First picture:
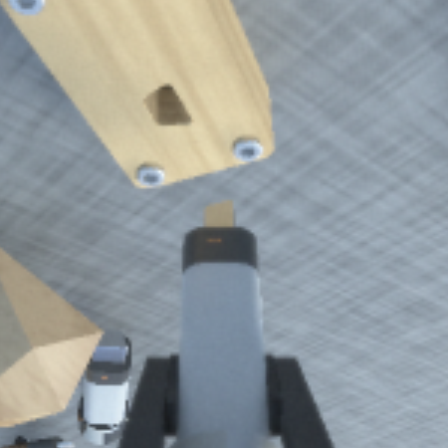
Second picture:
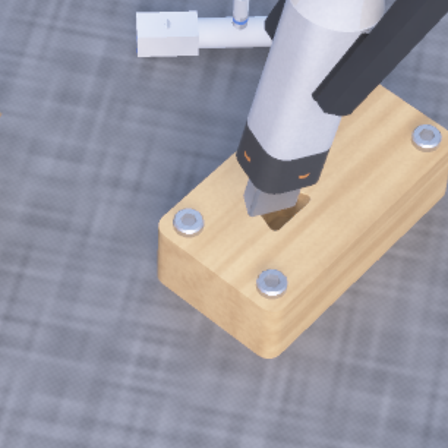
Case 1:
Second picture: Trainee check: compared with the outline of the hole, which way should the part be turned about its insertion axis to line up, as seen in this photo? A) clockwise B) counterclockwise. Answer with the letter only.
B

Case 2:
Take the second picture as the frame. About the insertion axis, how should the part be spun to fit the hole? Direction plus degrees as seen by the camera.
CCW 21°

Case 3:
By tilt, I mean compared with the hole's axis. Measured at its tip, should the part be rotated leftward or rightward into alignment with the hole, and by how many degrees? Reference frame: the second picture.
Rightward, 10°

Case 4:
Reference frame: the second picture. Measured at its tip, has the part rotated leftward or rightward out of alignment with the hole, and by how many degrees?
Leftward, 10°

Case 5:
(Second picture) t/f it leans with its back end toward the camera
false

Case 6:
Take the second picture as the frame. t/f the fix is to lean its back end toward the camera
true

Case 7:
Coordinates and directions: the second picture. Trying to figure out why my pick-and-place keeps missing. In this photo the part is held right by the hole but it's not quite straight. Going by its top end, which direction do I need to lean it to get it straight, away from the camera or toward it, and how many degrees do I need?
Toward the camera, 8°

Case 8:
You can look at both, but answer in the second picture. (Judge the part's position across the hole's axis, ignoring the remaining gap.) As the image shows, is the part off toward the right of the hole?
No

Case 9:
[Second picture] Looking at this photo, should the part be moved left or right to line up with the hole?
It should be moved right.

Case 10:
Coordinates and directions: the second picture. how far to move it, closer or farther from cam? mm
farther, 14.8 mm

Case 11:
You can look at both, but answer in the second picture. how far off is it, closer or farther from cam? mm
closer, 14.8 mm
